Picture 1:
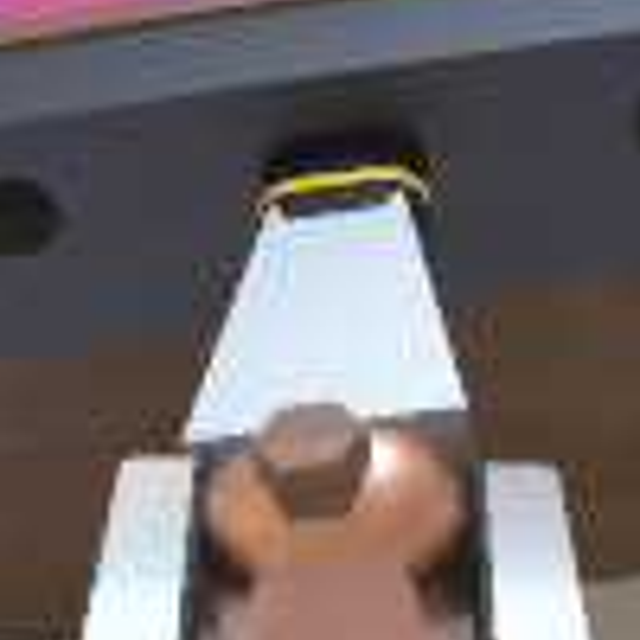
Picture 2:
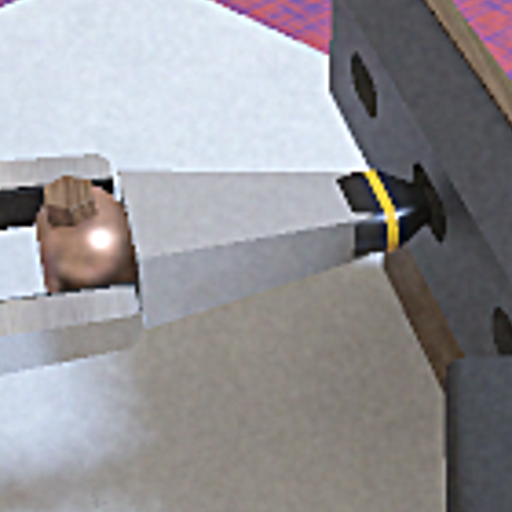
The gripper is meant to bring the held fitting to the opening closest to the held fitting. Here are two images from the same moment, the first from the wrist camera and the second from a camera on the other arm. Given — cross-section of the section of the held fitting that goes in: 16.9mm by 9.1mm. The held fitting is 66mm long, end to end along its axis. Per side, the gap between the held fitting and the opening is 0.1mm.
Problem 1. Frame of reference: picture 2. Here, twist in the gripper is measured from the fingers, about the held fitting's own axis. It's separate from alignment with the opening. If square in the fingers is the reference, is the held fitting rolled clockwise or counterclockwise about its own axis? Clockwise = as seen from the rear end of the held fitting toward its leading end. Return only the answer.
Counterclockwise
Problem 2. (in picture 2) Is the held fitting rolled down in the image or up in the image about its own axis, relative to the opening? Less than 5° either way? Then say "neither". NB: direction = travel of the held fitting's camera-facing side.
neither
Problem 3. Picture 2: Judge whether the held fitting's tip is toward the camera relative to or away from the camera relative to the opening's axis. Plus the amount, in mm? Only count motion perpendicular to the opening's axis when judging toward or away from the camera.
0.0 mm
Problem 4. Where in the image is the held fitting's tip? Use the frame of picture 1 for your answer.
[344, 174]
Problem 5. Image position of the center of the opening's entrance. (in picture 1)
[343, 169]
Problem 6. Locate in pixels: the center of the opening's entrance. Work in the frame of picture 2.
[428, 202]
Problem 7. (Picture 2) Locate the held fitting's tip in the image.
[423, 203]
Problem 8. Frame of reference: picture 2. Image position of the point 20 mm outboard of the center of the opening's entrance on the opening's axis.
[317, 220]
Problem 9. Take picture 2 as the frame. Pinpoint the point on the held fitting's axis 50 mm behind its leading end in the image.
[135, 247]
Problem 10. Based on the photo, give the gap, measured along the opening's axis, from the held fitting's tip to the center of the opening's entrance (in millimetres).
0.9 mm
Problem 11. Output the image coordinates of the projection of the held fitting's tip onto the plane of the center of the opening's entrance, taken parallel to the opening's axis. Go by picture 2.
[428, 202]
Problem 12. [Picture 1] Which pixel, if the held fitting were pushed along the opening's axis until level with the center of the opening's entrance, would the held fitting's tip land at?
[344, 169]
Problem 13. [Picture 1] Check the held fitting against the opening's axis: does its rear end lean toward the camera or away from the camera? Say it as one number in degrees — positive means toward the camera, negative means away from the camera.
0.5
